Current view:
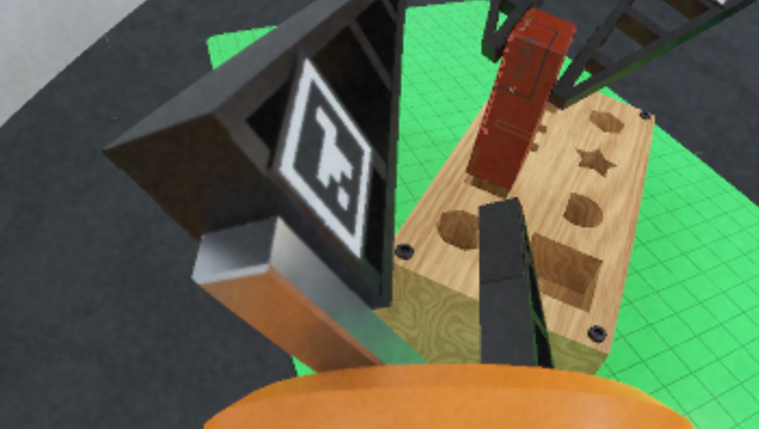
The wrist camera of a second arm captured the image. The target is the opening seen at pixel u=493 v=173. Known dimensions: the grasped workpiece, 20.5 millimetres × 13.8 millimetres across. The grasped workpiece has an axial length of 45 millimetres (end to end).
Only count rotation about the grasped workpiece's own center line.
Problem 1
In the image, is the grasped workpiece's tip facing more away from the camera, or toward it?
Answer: Away

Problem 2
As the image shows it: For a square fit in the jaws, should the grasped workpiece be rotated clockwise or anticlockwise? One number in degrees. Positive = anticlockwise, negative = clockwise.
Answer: -8
